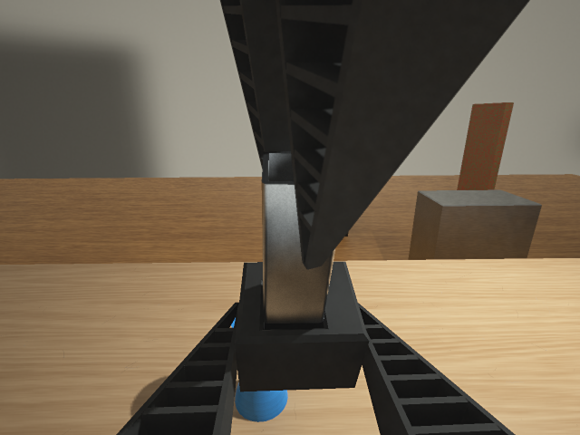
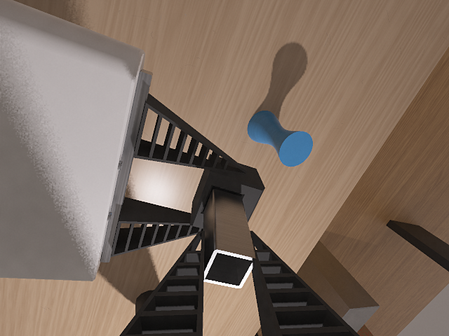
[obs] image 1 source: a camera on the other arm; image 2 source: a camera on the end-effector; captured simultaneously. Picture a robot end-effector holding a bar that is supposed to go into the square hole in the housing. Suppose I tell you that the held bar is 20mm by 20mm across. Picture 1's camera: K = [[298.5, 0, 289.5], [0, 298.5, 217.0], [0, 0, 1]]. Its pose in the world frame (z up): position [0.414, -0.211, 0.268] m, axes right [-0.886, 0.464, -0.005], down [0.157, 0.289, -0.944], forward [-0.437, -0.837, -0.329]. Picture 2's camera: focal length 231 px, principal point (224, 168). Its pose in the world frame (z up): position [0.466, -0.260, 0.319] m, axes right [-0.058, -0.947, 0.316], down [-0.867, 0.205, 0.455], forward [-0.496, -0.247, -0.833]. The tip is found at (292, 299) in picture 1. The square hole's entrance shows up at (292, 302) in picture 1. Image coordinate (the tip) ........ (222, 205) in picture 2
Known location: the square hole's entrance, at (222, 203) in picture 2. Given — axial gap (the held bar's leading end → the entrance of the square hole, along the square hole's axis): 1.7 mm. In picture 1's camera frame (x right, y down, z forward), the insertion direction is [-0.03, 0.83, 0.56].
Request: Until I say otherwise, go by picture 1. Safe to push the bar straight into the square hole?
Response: Yes. It's lined up and straight, so push it straight in.

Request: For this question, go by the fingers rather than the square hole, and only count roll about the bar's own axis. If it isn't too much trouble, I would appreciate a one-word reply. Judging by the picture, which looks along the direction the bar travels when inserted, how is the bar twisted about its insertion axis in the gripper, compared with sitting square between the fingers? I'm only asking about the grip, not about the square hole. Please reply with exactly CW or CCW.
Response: CW

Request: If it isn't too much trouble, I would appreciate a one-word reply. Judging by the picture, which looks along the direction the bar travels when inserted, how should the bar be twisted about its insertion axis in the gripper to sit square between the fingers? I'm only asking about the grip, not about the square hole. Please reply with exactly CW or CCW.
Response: CCW
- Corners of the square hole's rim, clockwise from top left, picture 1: (264, 281), (316, 280), (324, 326), (262, 327)
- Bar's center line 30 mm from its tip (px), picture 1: (296, 231)
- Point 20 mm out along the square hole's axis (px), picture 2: (224, 223)
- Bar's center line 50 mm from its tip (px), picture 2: (228, 268)
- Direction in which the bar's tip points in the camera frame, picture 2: [-0.06, -0.42, 0.90]
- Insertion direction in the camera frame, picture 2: [-0.07, -0.42, 0.91]
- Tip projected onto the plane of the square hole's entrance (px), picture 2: (222, 203)
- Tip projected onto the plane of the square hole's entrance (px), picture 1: (292, 302)
